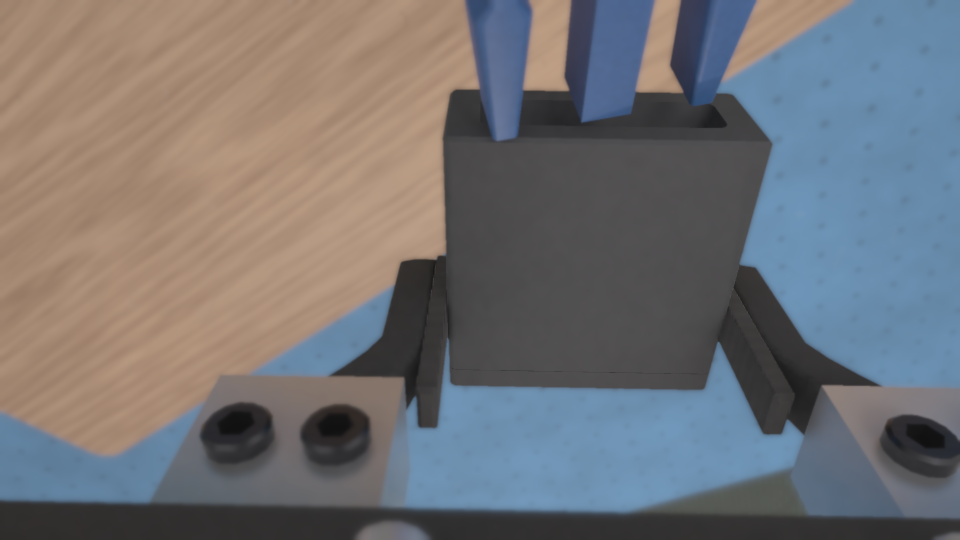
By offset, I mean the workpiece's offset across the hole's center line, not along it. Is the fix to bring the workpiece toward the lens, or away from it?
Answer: Away from the lens, 3.0 mm.
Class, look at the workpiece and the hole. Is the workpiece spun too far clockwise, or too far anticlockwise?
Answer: anticlockwise
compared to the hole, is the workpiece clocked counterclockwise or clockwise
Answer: counterclockwise
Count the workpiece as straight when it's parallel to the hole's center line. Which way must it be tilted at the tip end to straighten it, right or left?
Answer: right
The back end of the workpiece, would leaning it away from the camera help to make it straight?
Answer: Yes
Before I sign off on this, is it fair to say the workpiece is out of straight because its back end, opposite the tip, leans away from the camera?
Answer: No
